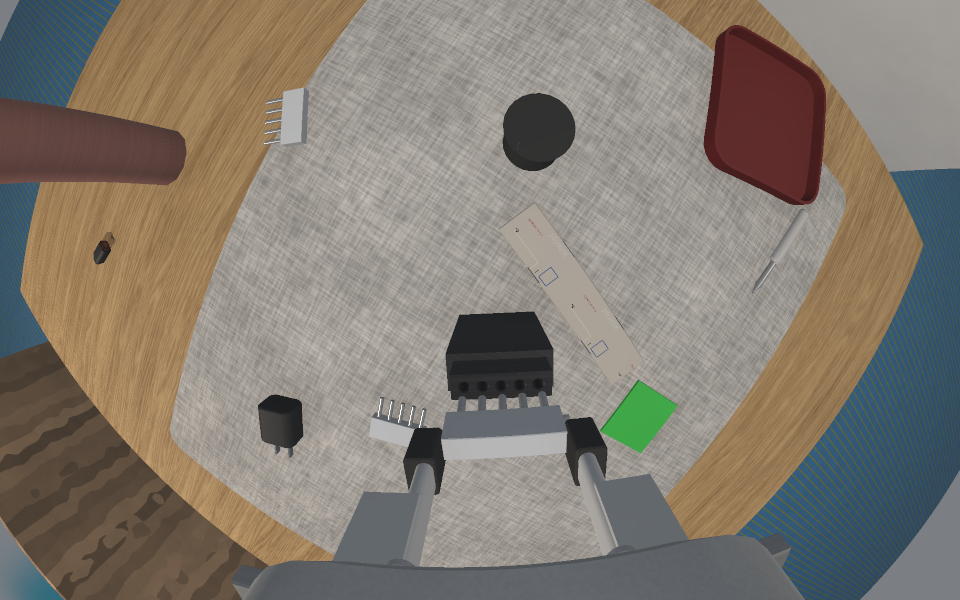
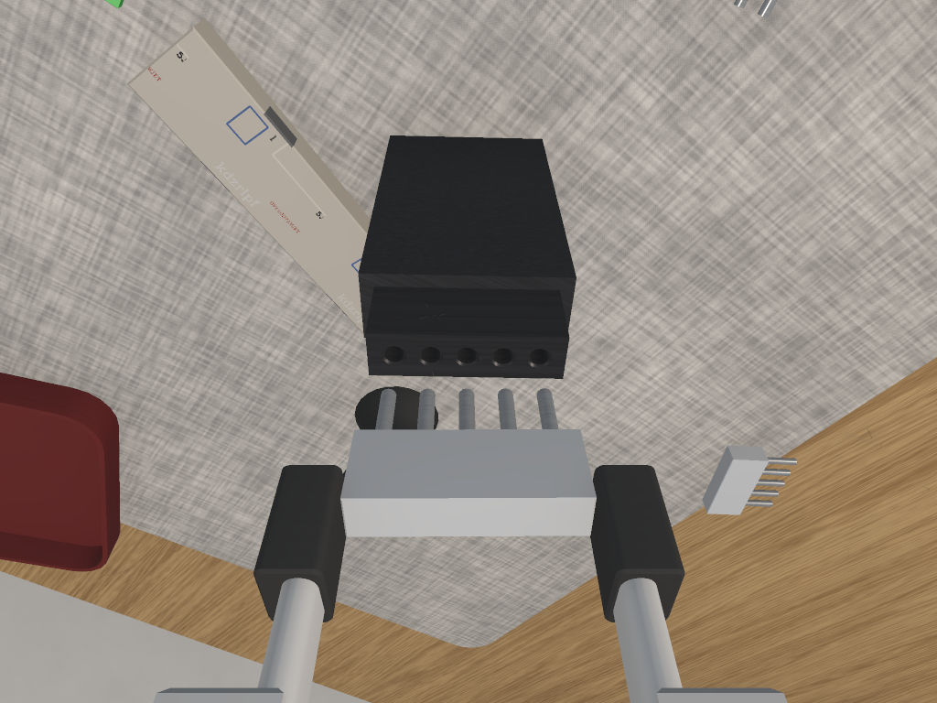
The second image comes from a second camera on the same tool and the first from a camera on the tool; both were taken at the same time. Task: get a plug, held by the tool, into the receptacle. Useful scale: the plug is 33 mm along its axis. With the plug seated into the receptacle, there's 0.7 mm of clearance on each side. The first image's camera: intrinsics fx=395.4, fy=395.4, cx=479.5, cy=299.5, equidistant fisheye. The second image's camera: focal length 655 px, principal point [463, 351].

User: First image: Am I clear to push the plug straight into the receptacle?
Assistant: No. Swing the plug's rear end 6° toward the camera, pivoting on its leading end. Then slide it straight in.
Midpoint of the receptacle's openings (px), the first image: [501, 385]
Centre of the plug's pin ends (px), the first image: [502, 397]
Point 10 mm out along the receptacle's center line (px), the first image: [501, 395]
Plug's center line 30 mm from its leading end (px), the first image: [504, 441]
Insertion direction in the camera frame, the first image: [0.03, -0.18, 0.98]
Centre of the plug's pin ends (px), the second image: [466, 394]
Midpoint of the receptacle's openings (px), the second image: [466, 356]
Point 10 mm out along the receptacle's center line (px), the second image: [467, 387]
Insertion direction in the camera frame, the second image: [0.00, -0.63, 0.78]
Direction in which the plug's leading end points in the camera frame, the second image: [-0.01, -0.55, 0.83]
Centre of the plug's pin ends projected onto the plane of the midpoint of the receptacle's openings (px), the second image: [466, 357]
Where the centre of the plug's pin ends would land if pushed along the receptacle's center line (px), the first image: [501, 385]
